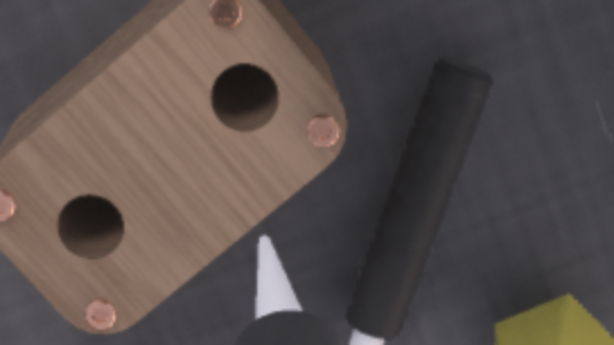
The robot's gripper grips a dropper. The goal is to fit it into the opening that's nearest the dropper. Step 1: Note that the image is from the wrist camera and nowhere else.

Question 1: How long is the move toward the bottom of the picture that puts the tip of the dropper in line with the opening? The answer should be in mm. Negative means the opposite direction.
-3.1
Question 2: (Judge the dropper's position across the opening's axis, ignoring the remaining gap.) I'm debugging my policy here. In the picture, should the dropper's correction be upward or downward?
Upward
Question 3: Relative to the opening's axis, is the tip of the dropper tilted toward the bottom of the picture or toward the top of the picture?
Up
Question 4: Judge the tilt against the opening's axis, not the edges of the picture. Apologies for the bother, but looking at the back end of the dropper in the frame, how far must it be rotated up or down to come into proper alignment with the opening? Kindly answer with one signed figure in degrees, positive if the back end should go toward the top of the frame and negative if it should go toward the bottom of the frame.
+2°
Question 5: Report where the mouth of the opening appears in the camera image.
(244, 97)
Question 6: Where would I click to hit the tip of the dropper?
(264, 241)
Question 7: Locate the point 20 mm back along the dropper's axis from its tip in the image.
(274, 294)
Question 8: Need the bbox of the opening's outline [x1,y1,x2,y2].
[210, 63, 278, 131]
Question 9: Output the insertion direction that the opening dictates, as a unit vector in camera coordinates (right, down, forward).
[-0.06, -0.39, 0.92]
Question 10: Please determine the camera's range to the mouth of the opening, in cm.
28.0 cm
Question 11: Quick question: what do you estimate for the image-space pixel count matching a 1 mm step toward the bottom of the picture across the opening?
5.9
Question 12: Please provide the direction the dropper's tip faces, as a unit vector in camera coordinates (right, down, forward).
[-0.09, -0.42, 0.90]
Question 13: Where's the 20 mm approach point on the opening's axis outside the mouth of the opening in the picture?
(247, 122)
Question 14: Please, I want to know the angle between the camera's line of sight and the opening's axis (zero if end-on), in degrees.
11
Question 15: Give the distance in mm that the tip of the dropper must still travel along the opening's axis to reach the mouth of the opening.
Can't tell exactly when looking along the axis: probably 57 to 86 mm. A side view would settle it.
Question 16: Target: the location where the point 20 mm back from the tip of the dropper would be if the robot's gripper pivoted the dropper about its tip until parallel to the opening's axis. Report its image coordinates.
(269, 289)
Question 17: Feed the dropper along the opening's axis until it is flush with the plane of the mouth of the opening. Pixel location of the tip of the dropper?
(251, 116)
